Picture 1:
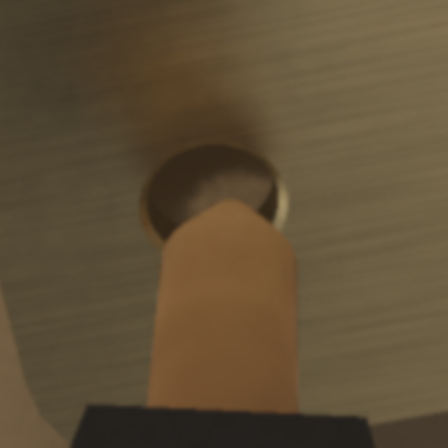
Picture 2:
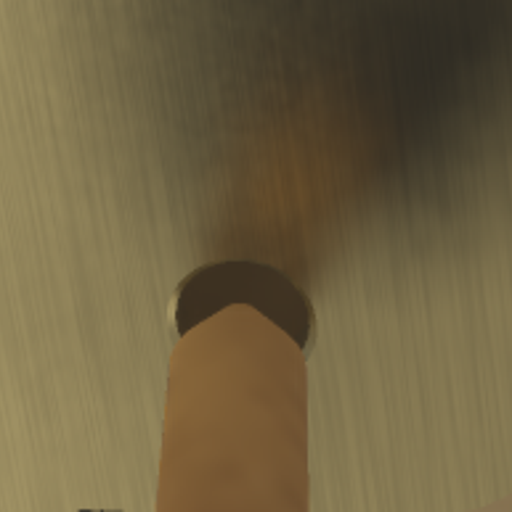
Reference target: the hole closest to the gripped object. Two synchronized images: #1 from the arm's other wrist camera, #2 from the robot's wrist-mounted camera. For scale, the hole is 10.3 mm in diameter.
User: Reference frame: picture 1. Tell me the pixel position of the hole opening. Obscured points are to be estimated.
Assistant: (213, 206)
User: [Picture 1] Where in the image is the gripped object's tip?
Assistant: (231, 214)
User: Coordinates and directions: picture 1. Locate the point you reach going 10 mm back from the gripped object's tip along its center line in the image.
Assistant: (227, 303)
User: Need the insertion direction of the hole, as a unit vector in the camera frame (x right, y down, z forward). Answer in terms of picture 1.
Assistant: [-0.03, -0.35, 0.94]
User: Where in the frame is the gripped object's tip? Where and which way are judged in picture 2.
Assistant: (240, 318)
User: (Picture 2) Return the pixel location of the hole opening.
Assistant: (241, 324)
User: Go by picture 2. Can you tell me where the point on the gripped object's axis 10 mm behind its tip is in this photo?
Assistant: (236, 408)
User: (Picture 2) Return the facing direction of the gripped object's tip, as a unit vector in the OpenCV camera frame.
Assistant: [0.08, -0.42, 0.90]
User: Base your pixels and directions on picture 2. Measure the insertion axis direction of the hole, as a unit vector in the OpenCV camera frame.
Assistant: [0.16, -0.31, 0.94]
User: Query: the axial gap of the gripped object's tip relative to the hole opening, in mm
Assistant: 1.3
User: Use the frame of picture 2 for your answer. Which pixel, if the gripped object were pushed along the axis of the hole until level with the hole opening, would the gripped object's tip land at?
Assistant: (241, 309)
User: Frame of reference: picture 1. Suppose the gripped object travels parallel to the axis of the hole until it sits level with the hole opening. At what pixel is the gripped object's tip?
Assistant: (230, 205)
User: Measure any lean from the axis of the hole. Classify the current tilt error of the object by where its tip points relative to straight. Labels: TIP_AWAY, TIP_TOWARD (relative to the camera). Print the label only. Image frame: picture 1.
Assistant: TIP_TOWARD
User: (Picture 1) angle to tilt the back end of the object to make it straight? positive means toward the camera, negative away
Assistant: +4°
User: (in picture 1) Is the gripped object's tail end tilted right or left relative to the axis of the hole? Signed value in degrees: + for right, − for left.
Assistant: -7
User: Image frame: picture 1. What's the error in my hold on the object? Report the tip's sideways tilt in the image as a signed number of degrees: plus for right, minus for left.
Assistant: 7°
